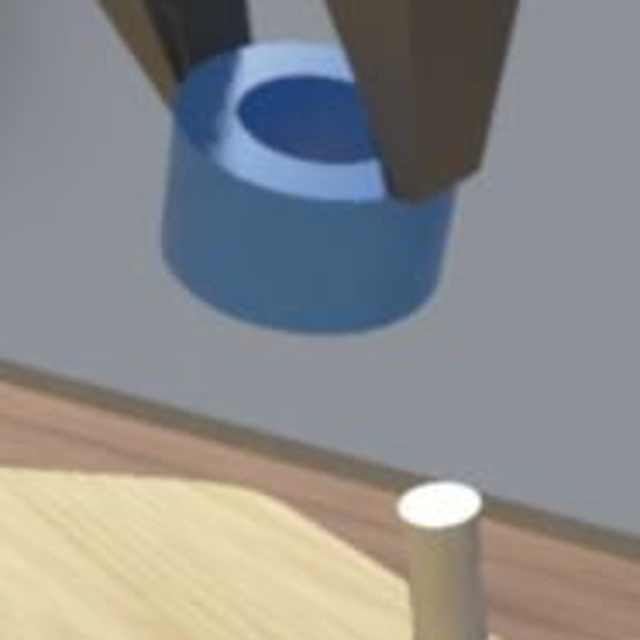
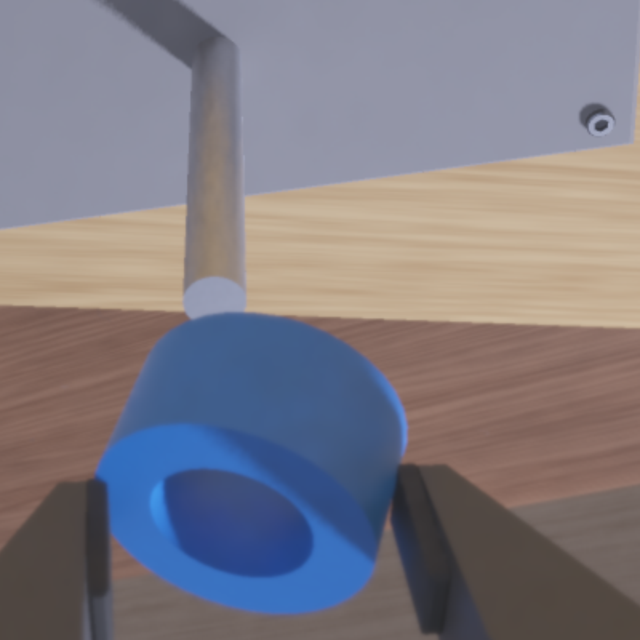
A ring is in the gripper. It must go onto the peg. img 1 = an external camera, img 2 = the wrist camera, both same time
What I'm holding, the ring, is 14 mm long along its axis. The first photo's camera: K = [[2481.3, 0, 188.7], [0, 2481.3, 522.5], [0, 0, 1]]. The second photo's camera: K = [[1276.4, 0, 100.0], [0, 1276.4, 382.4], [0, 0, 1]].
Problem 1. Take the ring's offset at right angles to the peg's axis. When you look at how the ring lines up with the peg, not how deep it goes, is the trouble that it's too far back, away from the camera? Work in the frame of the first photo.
No
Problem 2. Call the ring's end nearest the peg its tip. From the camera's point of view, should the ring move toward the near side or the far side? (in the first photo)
Toward the far side.
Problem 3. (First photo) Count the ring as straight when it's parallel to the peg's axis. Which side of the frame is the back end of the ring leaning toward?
Right
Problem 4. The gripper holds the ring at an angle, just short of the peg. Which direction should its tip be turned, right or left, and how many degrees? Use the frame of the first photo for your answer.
Right, 12.9 degrees
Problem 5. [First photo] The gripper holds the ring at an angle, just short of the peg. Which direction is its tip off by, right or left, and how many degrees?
Left, 12.9 degrees
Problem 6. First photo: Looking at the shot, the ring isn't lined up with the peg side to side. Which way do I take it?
Right
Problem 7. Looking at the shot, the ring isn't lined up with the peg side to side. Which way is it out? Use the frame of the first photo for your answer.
Left
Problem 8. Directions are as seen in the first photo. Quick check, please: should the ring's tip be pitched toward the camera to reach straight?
Yes
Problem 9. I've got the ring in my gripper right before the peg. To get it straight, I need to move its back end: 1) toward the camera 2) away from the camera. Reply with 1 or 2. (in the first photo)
2
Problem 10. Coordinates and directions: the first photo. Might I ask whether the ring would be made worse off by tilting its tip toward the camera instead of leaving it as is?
No
